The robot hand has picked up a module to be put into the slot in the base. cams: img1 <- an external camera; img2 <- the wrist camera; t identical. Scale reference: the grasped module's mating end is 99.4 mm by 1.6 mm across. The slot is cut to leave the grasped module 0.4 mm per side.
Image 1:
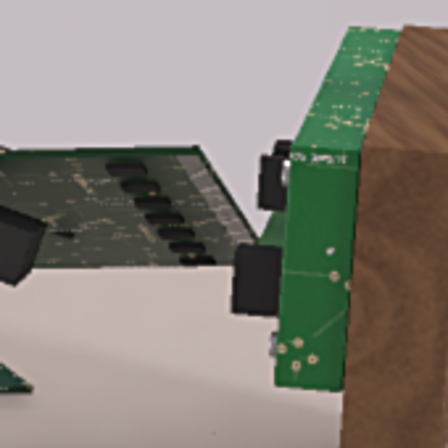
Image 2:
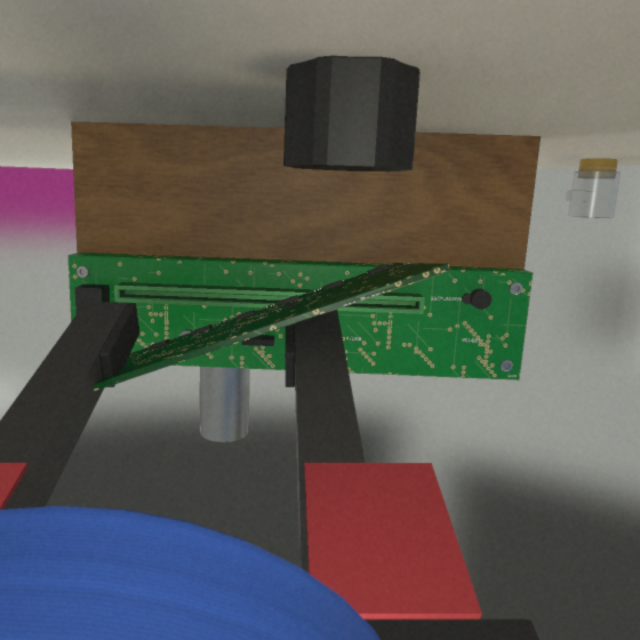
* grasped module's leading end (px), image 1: (238, 210)
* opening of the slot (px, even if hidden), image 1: (269, 230)
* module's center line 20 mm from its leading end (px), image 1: (126, 212)
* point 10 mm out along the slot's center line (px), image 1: (213, 225)
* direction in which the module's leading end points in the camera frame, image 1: [0.98, -0.03, -0.17]
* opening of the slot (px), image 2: (268, 299)
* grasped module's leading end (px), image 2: (250, 314)
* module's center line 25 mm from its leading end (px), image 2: (245, 322)
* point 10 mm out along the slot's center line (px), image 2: (266, 305)
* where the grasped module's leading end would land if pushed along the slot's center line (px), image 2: (252, 311)
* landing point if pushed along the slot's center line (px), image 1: (268, 212)

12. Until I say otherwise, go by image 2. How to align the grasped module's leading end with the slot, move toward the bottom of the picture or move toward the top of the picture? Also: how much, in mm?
up, 4 mm

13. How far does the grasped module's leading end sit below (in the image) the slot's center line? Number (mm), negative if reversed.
4

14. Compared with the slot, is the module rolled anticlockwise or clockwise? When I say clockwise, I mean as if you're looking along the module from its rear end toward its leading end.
anticlockwise

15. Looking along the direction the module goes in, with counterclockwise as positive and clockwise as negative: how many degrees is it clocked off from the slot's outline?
20.9°

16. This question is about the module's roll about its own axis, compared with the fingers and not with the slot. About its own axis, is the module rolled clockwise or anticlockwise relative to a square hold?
anticlockwise

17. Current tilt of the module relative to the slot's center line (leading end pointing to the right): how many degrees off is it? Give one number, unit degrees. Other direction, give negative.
-2.0

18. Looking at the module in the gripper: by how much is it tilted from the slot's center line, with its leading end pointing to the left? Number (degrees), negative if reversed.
2.0

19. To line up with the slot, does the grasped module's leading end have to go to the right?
yes

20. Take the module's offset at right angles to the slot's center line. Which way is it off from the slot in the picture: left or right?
Left

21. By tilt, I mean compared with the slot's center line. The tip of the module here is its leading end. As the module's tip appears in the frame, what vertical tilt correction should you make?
Tip tilted up

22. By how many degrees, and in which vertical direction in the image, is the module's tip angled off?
6.4° down

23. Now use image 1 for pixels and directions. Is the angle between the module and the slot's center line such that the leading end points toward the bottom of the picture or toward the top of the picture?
up

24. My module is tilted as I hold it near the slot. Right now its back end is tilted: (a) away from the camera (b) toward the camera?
a
